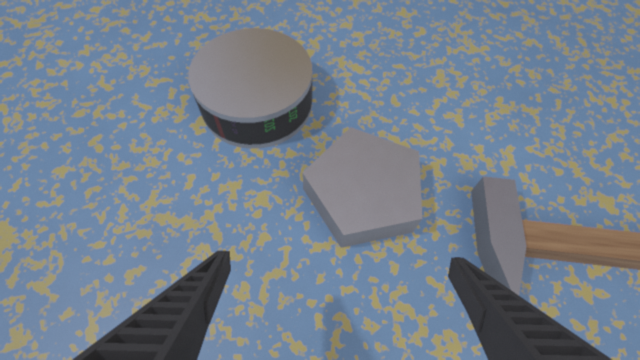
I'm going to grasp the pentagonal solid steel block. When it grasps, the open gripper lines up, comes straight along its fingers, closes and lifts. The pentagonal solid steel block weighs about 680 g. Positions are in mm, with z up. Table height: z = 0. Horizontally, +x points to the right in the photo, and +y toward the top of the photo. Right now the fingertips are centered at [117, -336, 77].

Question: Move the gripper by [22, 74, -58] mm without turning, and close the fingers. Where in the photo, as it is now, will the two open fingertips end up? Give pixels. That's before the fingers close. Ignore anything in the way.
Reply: [296, 173] and [433, 177]

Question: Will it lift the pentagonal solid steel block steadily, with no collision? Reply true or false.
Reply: true
